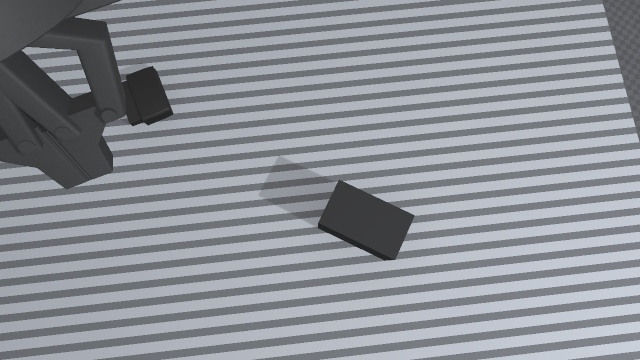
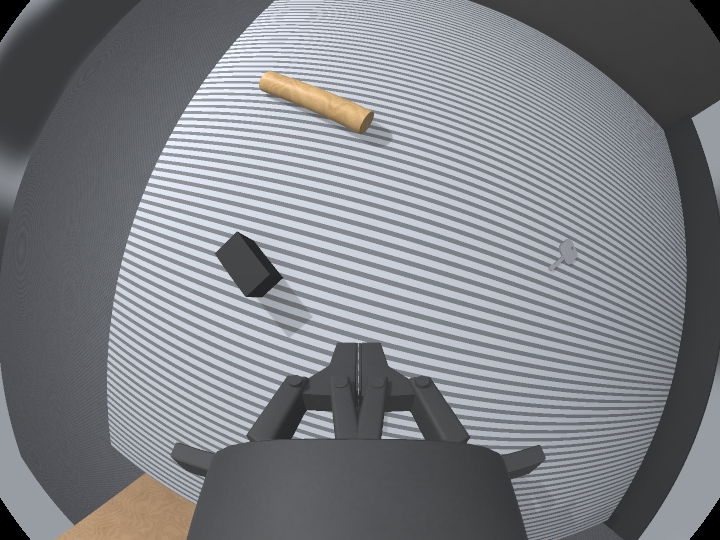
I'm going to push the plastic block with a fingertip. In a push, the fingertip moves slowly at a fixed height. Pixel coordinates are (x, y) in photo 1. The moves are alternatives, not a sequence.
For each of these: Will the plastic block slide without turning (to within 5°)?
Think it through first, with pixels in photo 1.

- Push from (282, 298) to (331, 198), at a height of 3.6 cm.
Center of mass: (363, 222)
Looking along the push, its line passes 2.5 cm left of the center of mass.
Pushing on the left turns it clockwise.
Answer: No

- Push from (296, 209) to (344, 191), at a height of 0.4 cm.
Center of mass: (363, 222)
Looking along the push, its line passes 2.5 cm left of the center of mass.
Pushing on the left turns it clockwise.
Answer: No
